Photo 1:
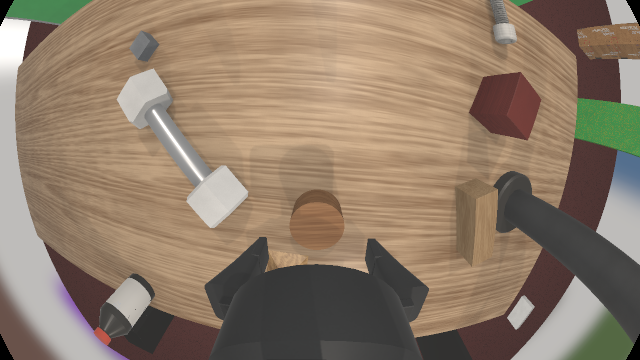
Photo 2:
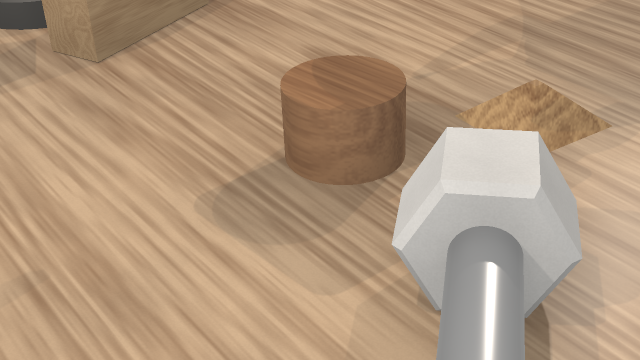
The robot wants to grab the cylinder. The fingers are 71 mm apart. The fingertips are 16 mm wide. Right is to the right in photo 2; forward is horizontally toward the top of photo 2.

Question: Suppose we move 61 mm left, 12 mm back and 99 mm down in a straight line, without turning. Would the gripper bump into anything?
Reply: Yes.
